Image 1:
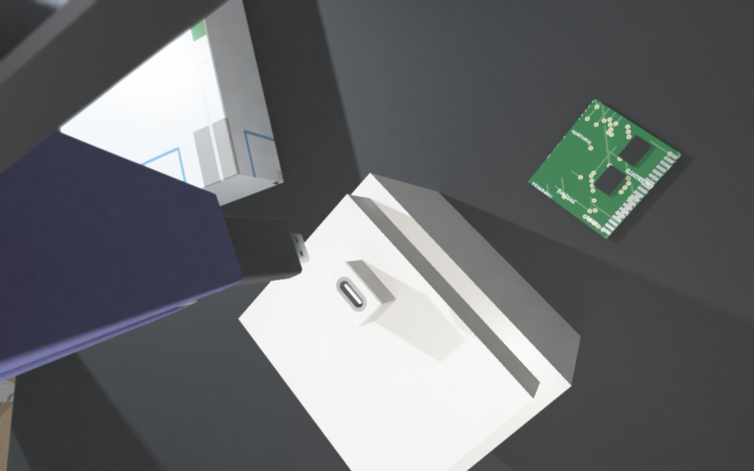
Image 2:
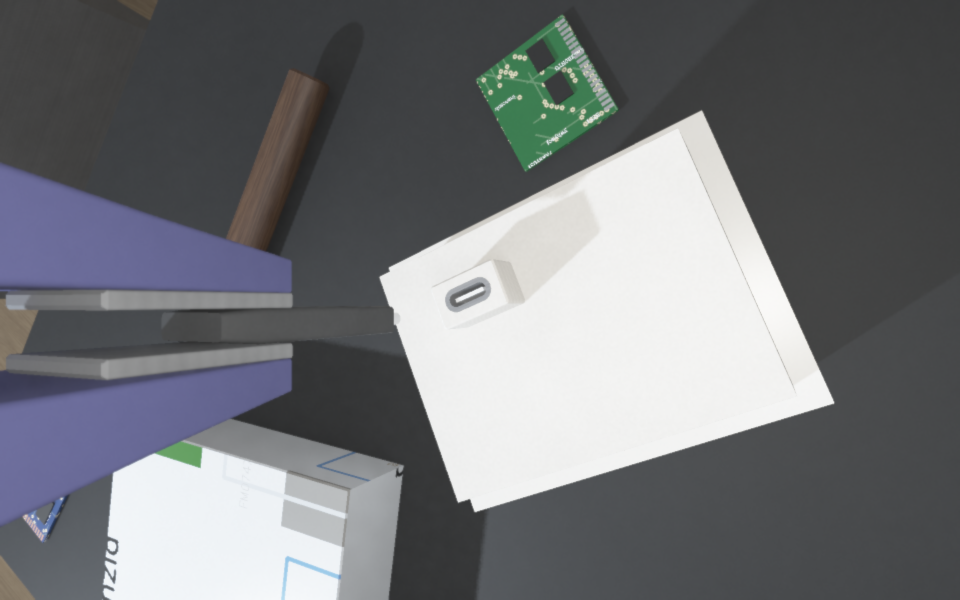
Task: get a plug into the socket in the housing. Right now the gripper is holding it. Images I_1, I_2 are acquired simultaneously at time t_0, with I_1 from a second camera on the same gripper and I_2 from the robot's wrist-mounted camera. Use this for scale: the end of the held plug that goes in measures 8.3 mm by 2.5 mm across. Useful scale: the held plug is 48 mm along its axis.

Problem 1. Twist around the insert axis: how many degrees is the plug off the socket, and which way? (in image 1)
22.2°, clockwise
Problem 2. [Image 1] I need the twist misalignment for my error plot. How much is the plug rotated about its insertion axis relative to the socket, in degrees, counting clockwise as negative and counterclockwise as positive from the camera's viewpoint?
-22.2°
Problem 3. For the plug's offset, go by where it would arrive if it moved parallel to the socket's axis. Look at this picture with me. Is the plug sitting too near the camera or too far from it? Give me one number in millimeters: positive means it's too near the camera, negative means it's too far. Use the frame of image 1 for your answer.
-8 mm
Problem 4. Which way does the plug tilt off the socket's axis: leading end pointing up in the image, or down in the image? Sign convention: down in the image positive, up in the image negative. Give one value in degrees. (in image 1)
0.0
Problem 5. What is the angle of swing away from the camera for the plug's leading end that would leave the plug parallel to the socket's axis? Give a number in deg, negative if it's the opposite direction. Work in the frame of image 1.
0.0
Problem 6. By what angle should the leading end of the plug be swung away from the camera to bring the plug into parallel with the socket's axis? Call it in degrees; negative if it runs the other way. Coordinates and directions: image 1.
0.0
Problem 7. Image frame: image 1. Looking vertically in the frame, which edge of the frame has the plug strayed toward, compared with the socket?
The top edge
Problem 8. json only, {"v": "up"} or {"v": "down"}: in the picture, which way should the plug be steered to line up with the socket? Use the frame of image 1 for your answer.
{"v": "down"}
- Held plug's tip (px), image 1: x=302, y=248
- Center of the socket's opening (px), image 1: x=351, y=294
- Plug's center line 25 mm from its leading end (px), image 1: x=238, y=250
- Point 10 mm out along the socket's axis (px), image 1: x=332, y=298
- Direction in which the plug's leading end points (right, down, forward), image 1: [0.40, 0.00, 0.92]
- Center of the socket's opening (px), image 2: x=467, y=294
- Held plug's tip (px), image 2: x=383, y=318
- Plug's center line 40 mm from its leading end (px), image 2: x=234, y=325
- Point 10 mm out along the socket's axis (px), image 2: x=445, y=294
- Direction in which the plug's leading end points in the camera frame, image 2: [0.40, 0.00, 0.92]
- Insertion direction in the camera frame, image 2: [0.40, 0.00, 0.92]
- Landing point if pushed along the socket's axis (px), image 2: x=403, y=317
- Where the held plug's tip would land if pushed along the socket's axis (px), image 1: x=317, y=247
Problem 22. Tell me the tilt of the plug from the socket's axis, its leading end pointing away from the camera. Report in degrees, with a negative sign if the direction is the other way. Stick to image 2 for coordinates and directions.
0.0
